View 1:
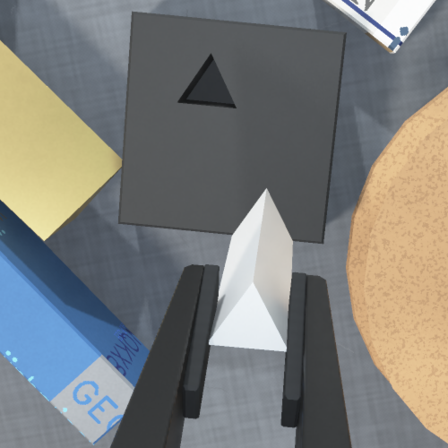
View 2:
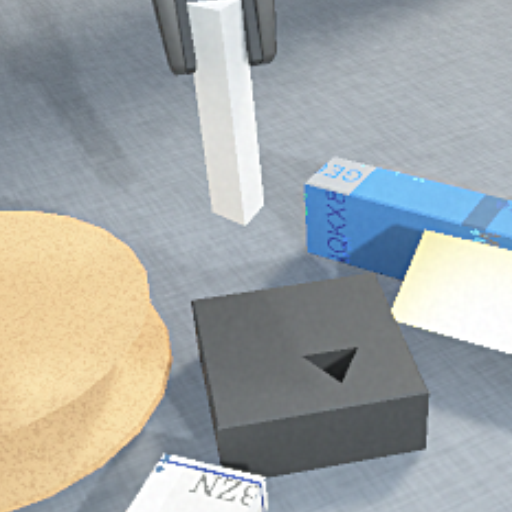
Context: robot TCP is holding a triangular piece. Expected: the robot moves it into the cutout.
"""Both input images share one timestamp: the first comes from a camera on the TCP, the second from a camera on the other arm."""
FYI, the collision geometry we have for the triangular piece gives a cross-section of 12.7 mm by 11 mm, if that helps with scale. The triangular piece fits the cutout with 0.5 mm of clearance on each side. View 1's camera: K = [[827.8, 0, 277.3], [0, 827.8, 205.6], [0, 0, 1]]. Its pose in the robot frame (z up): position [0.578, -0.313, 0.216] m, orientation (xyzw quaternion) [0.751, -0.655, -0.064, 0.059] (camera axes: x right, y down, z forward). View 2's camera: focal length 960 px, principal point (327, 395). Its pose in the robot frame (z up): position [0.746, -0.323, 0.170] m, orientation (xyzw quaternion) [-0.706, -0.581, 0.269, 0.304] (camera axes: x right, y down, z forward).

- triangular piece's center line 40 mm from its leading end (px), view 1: (252, 304)
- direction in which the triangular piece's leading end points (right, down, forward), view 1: [0.03, -0.31, 0.95]

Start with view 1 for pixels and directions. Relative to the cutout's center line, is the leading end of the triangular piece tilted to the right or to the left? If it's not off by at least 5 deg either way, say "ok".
ok

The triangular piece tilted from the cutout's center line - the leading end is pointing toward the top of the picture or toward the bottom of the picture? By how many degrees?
up, 8 deg

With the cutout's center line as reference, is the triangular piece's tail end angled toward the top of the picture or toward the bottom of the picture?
down

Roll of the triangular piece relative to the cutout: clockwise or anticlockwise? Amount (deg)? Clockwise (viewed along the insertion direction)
anticlockwise, 1 deg

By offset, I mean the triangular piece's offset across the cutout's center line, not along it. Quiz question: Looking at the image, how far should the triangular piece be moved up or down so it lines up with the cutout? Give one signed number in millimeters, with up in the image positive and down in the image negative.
+26 mm

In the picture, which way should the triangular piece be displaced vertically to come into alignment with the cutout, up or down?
Up
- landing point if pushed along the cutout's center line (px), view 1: (268, 198)
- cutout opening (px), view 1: (208, 88)
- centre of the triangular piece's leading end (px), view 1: (263, 221)
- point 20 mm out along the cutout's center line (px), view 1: (198, 91)
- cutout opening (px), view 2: (334, 361)
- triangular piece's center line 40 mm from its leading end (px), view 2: (219, 41)
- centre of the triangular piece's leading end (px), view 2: (240, 213)
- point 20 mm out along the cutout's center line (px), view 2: (332, 295)
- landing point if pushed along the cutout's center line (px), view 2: (250, 312)

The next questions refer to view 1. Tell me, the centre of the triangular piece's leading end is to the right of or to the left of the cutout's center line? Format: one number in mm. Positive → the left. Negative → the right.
-14

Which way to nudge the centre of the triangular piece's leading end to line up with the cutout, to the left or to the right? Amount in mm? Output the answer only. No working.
left, 14 mm

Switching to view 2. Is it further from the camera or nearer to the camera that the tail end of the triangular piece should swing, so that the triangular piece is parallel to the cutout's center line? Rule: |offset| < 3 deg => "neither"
nearer

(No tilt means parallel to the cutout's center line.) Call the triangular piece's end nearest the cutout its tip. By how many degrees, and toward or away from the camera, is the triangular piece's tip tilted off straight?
8 degrees, toward the camera.
